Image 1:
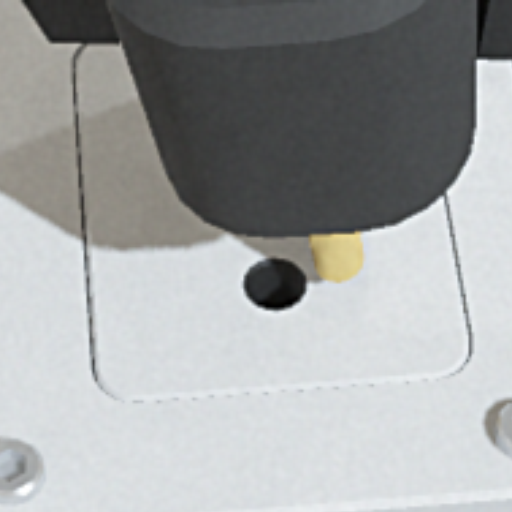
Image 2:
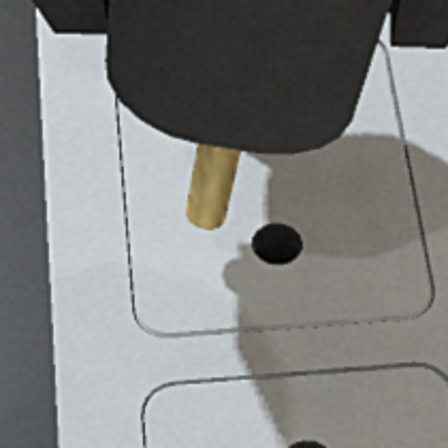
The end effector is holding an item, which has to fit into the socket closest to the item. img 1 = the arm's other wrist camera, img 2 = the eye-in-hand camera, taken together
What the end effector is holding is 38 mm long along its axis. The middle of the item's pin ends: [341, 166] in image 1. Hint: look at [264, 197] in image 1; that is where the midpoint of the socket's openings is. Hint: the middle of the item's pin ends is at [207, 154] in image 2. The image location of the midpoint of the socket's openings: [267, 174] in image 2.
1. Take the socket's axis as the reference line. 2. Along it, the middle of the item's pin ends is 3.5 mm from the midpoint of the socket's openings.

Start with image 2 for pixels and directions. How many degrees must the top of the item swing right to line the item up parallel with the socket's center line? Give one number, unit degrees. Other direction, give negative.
-9

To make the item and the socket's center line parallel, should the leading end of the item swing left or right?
right

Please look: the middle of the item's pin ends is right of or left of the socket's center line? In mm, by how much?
6.7 mm left

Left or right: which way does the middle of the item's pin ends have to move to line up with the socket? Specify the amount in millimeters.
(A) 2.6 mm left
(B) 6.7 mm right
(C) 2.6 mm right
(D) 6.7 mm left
B

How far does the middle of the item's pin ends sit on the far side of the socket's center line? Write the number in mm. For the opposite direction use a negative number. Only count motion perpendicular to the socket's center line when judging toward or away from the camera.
-0.5

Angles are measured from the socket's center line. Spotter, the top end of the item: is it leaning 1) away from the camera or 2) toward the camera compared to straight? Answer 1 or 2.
1

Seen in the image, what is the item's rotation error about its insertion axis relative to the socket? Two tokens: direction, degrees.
clockwise 8
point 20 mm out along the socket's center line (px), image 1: [266, 11]
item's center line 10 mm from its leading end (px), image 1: [329, 88]
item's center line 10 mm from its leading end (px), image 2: [222, 77]
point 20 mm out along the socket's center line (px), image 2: [276, 31]
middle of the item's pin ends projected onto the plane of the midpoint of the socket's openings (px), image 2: [208, 176]
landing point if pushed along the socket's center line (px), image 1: [338, 194]

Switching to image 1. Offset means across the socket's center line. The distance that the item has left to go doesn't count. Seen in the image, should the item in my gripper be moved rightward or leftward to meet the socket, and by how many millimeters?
Leftward, 6.7 mm
